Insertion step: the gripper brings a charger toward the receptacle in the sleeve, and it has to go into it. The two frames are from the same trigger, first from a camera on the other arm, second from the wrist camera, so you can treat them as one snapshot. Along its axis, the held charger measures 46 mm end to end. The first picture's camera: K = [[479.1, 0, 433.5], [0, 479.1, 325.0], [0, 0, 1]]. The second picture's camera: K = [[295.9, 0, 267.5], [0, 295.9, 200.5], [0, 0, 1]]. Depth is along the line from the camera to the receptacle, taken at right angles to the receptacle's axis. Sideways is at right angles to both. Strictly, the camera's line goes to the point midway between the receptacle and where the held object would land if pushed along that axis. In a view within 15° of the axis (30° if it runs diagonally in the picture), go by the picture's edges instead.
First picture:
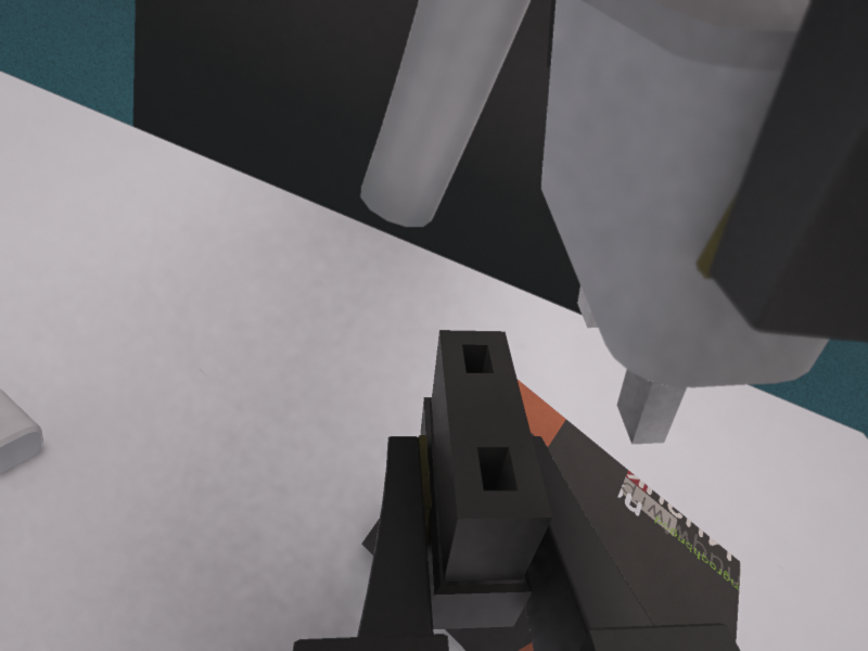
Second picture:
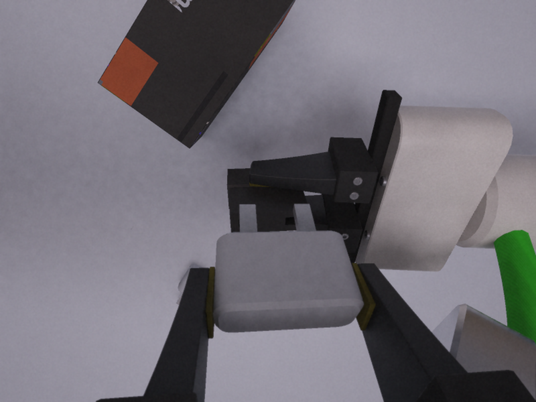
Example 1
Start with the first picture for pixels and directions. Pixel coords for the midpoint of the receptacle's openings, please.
(486, 407)
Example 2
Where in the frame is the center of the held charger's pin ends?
(613, 364)
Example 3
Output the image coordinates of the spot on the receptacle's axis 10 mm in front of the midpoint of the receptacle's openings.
(496, 363)
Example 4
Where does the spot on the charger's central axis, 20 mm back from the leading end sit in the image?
(642, 248)
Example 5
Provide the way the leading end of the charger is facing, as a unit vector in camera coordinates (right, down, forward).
[0.07, 0.75, 0.66]
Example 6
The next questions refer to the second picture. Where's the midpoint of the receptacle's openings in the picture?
(269, 222)
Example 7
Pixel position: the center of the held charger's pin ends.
(274, 206)
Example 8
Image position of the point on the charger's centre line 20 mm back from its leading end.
(279, 247)
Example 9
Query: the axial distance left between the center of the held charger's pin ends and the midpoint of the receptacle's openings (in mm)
11 mm
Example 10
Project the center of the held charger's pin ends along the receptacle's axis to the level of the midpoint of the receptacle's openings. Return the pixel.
(271, 191)
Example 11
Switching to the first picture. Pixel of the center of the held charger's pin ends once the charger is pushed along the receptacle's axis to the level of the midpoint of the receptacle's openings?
(592, 410)
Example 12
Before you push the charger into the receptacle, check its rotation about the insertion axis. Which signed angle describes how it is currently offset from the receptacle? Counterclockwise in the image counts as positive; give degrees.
-3°
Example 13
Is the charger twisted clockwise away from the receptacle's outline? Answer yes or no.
Yes
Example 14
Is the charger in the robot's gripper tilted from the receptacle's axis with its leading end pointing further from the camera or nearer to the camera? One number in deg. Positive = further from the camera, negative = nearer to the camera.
4
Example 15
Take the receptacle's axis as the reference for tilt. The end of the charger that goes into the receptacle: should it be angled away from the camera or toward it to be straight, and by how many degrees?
Toward the camera, 4°
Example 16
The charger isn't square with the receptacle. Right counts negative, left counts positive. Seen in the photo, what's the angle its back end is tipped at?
8°
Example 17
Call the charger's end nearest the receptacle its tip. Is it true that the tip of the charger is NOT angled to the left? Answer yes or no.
yes
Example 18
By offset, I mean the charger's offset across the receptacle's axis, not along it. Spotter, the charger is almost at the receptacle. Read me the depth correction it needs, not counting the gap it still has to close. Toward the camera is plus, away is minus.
+7 mm
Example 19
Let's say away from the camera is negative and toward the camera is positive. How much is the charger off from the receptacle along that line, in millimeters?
-7 mm
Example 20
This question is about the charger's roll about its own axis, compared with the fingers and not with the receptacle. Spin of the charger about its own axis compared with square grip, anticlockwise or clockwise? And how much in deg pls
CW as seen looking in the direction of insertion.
0 degrees
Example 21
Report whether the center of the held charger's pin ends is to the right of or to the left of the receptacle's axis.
right
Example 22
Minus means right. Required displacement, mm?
16 mm
